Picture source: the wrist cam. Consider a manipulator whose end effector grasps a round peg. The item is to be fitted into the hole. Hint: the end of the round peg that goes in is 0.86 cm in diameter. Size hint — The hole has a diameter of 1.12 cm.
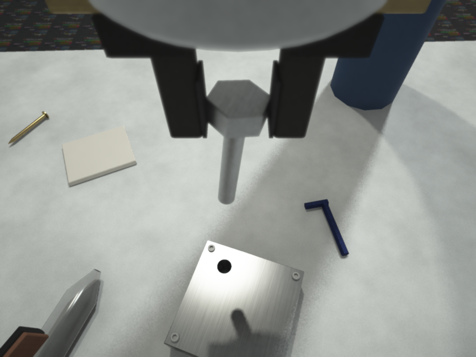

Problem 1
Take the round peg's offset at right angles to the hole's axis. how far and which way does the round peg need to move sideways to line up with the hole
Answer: 4.5 mm left

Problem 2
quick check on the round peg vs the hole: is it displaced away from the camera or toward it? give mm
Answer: away from the camera, 4.6 mm

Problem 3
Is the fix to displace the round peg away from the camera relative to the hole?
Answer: No

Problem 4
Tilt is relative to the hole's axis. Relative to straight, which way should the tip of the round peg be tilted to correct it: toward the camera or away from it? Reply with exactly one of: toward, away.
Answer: away

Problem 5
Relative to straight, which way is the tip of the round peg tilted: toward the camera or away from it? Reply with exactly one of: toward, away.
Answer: toward

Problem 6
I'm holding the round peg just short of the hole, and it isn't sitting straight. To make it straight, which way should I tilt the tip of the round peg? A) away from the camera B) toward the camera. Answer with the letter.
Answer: A

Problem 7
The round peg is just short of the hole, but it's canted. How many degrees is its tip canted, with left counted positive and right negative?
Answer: +6°

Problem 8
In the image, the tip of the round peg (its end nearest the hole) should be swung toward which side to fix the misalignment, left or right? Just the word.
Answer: right
